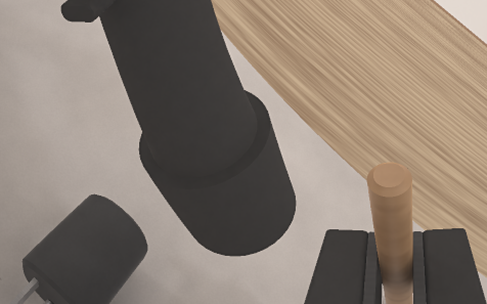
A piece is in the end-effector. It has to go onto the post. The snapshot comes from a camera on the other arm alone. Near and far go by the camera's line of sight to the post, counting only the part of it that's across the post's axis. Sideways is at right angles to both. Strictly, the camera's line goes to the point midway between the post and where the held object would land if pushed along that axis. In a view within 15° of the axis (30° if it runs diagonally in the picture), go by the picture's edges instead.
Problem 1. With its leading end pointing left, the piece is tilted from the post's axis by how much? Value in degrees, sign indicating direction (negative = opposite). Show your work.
Leading end at (240, 206)
20 mm back along its center line: (177, 71)
If it were straight, that would be at (177, 66)
The difference has a component of 0.2 px right
At about 10.88 px/mm, that's 0.2 / 10.88 = 0.0 mm
Its tail end leans asin(0.0 / 20) = 0° that way
Final answer: 0
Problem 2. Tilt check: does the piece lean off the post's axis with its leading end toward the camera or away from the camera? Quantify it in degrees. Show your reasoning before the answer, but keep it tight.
Leading end at (240, 206)
20 mm back along its center line: (177, 71)
If it were straight, that would be at (177, 66)
The difference has a component of 4.8 px toward the camera
At about 6.84 px/mm, that's 4.8 / 6.84 = 0.7 mm
Its tail end leans asin(0.7 / 20) = 2° that way, so its leading end points away from the camera
Final answer: 2 deg away
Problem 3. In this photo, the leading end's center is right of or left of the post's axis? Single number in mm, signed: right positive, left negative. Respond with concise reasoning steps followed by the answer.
Leading end at (240, 206), post at (389, 174)
Gap along the axis ≈ 7.9 mm
Pushed straight on, it lands at (258, 240)
Its miss has a component of 145.1 px left
Scale that way ≈ 7.4 px/mm
Offset = 145.1 / 7.4 = 19.6 mm
Final answer: -19.6
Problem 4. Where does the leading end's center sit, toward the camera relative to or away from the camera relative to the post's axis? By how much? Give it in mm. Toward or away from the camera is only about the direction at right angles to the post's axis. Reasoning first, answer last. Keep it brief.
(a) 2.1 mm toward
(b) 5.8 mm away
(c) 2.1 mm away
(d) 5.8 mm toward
Leading end at (240, 206), post at (389, 174)
Gap along the axis ≈ 7.9 mm
Pushed straight on, it lands at (258, 240)
Its miss has a component of 34.5 px toward the camera
Scale that way ≈ 5.96 px/mm
Offset = 34.5 / 5.96 = 5.8 mm
Final answer: d
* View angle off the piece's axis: 37 deg
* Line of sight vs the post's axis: 38 deg
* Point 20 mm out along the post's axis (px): (381, 62)
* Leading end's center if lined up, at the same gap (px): (386, 137)
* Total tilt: 2 deg
